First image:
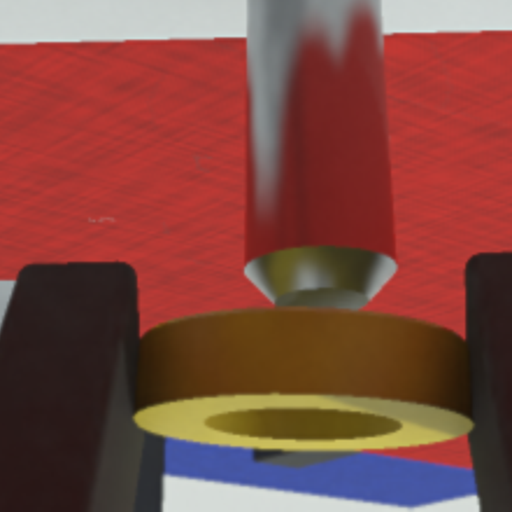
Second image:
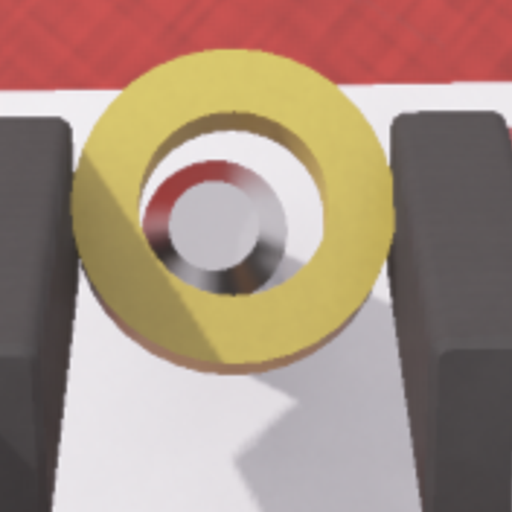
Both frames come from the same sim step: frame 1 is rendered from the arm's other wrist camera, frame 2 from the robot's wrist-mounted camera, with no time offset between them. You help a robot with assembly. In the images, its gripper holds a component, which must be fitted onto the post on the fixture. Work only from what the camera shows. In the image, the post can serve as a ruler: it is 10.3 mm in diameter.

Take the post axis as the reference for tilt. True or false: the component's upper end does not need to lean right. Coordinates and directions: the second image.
true

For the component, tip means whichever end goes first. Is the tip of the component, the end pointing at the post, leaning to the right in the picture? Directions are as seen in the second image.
No

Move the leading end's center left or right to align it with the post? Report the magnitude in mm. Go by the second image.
Left, 1.2 mm

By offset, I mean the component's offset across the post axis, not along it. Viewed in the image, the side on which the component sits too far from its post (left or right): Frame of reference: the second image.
Right
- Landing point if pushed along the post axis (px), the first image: [303, 301]
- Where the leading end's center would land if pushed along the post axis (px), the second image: [231, 227]
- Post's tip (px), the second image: [214, 225]
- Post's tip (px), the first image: [321, 301]

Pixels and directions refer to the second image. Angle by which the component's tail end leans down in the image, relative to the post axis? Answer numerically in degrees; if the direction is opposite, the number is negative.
-3

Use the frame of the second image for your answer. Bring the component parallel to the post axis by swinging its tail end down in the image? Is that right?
Yes
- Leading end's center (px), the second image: [231, 219]
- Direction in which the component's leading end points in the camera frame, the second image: [-0.04, 0.33, 0.94]
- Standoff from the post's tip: 2.6 mm
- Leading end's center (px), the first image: [304, 343]
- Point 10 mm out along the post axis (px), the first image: [325, 474]
